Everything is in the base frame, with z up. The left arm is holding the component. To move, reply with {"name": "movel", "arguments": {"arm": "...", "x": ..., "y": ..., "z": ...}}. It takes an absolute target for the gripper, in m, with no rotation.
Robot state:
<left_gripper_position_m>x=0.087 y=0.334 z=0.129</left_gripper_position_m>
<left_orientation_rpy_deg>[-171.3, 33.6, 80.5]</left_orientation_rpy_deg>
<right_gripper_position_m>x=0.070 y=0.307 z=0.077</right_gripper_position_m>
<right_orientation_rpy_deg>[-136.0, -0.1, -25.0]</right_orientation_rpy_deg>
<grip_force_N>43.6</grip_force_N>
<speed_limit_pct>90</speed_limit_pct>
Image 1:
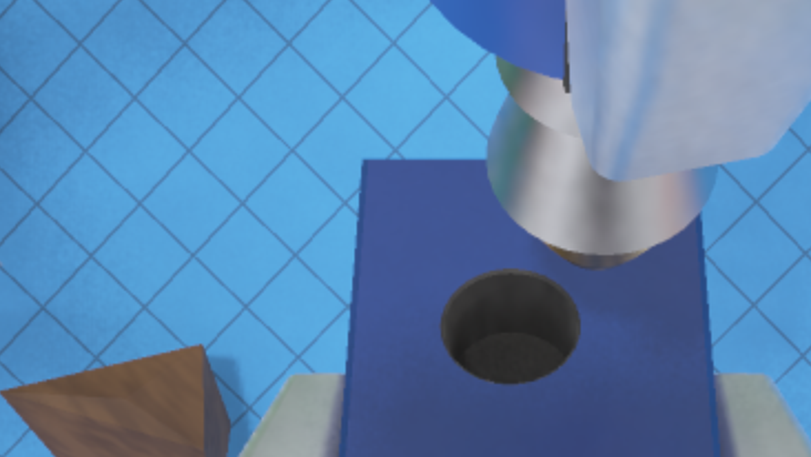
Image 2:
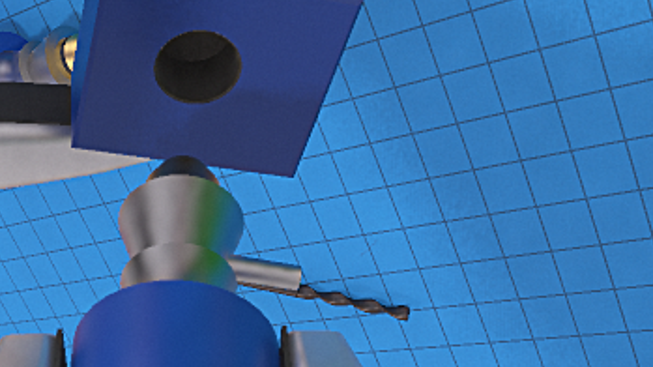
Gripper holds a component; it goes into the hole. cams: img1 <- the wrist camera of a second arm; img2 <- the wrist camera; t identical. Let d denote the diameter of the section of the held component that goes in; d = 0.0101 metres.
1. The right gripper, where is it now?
x=0.070 y=0.307 z=0.077
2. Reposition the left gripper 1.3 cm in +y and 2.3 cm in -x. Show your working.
Now at x=0.087 y=0.334 z=0.129
Move by x=-0.023 y=0.013 z=0.000
x: 0.087 - 0.023 = 0.064
y: 0.334 + 0.013 = 0.347
z: 0.129 + 0.000 = 0.129
Final answer: {"name": "movel", "arguments": {"arm": "left", "x": 0.064, "y": 0.347, "z": 0.129}}
